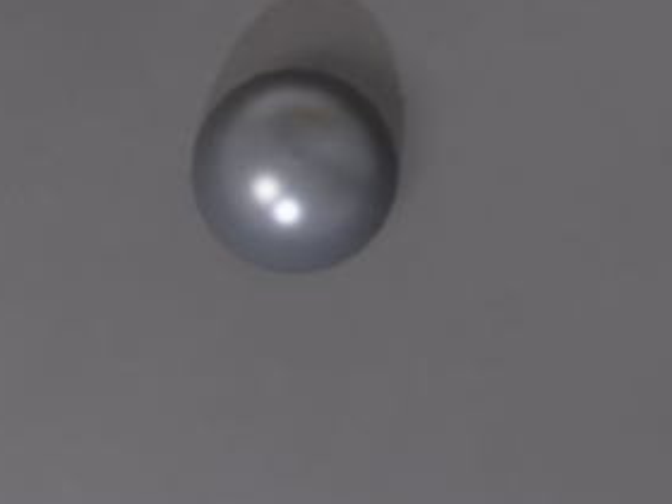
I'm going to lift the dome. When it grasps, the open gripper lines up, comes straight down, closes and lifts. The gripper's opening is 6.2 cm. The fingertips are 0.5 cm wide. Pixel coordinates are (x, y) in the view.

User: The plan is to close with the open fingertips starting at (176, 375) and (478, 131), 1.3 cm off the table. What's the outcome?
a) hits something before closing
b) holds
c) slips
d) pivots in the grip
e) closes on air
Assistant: e
